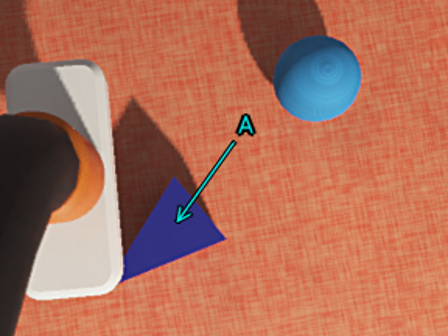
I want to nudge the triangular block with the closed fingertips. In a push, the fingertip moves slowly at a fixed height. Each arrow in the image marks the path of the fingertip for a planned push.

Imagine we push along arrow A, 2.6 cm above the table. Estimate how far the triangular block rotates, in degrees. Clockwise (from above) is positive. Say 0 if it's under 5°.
0

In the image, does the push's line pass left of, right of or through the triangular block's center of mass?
Through it

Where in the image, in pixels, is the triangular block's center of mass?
(168, 233)

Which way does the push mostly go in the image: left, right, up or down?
down

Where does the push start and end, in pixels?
From (233, 142) to (177, 220)
